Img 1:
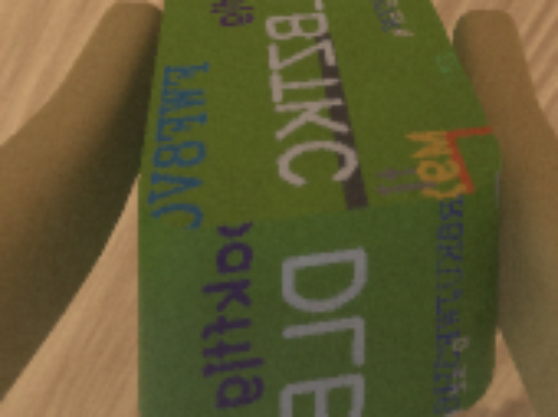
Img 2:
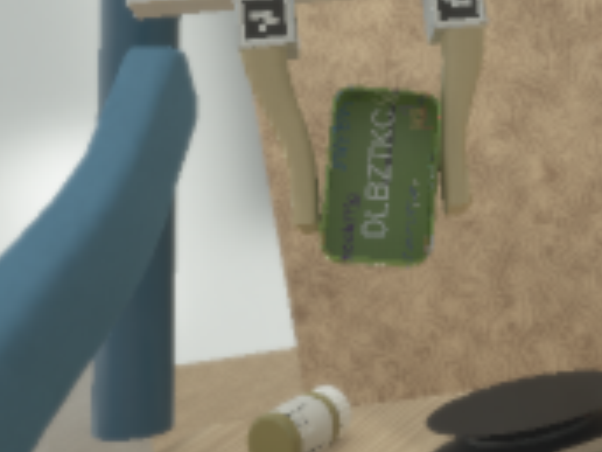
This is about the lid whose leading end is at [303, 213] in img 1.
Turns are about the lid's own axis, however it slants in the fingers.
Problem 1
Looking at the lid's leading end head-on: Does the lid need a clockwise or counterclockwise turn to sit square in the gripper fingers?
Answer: Counterclockwise
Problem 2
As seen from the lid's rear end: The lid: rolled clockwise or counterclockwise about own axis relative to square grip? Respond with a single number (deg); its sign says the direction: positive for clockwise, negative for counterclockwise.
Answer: -11
